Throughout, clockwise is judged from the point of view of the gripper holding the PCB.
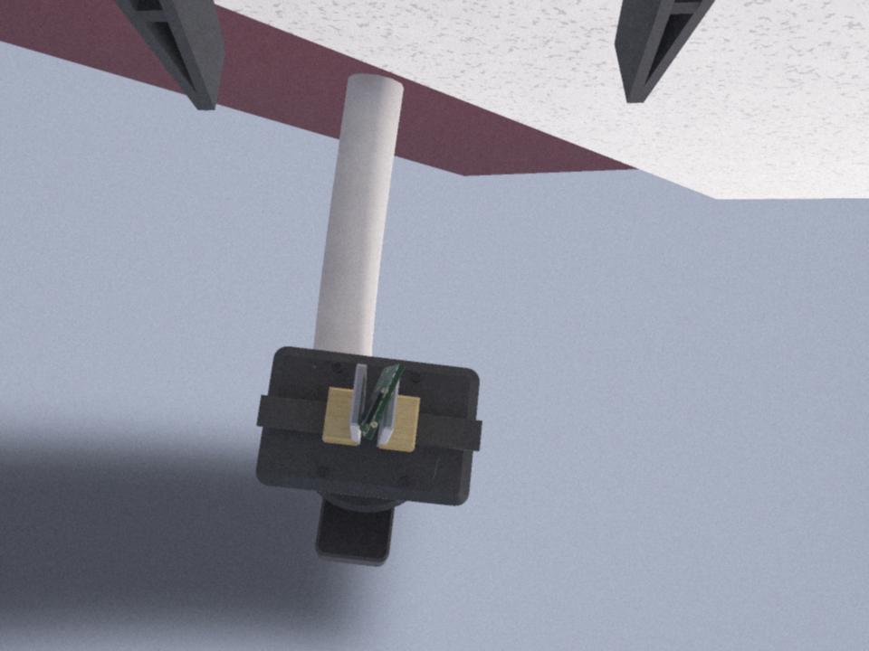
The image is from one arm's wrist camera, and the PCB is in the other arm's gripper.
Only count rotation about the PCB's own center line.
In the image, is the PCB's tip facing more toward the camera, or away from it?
toward
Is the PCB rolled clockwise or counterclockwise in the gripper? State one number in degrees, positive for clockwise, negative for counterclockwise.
-18
